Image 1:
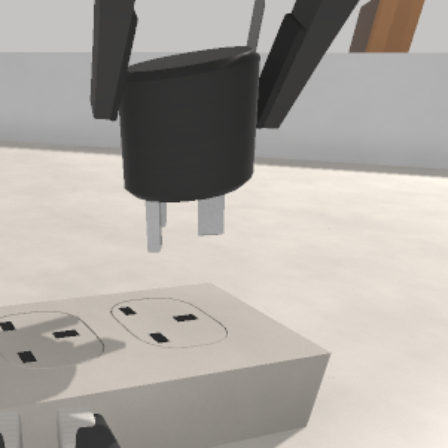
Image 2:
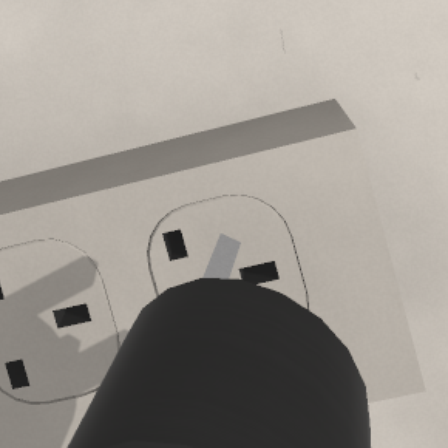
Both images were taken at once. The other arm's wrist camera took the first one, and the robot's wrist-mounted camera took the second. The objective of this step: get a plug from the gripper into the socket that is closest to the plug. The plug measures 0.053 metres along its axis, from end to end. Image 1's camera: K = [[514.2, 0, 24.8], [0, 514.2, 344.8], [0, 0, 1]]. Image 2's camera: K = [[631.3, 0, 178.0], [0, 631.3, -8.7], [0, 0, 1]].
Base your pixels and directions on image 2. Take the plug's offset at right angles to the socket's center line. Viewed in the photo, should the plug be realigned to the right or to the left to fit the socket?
Left
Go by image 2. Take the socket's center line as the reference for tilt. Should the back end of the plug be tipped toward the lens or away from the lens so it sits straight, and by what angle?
Toward the lens, 3°
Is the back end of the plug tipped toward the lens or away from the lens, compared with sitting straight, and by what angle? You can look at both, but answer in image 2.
Away from the lens, 3°
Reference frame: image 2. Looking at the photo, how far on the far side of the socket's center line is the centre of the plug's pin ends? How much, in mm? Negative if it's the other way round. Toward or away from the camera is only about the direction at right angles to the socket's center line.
-7.2
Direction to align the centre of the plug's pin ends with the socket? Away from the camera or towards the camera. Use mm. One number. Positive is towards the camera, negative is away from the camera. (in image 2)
-7.2
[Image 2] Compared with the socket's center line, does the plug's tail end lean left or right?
Left
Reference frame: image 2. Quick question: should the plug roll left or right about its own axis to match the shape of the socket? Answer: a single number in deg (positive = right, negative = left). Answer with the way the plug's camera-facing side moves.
-35
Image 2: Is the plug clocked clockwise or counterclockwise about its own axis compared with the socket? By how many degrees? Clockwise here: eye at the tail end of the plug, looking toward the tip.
Clockwise, 35 degrees
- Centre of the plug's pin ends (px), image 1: [186, 234]
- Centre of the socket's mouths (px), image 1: [166, 320]
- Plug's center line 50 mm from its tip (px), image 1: [185, 69]
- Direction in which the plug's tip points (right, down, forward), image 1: [0.17, 0.84, 0.52]
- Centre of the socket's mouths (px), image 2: [227, 281]
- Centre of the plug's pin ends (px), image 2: [254, 323]
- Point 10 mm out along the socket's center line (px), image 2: [227, 305]
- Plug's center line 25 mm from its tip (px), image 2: [229, 430]
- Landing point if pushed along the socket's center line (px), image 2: [249, 250]
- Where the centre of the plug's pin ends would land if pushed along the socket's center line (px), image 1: [174, 311]
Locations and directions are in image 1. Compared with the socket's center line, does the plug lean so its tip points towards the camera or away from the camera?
Away
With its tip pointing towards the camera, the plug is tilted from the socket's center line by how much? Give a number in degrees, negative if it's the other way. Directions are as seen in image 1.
-7
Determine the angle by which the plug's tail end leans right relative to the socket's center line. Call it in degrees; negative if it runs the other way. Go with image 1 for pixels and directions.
-9
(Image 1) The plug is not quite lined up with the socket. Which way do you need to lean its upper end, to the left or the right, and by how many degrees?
To the right, 9°
